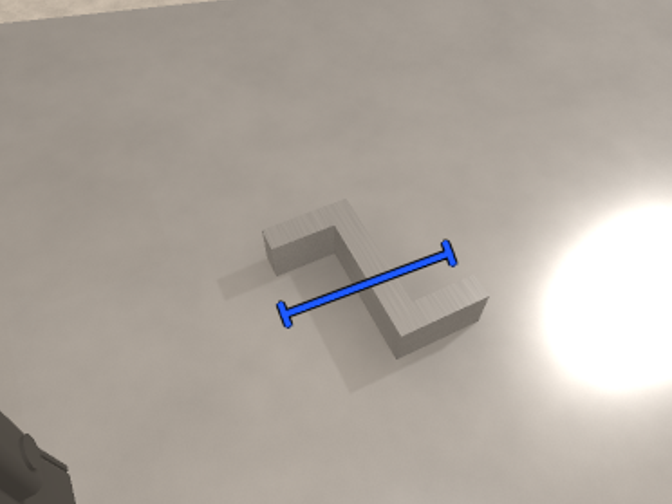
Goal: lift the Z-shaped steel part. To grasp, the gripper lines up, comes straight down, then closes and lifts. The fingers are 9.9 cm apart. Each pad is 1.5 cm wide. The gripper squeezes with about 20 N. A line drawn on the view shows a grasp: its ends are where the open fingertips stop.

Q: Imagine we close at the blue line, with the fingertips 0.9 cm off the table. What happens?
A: It's held firmly, and lifts cleanly.
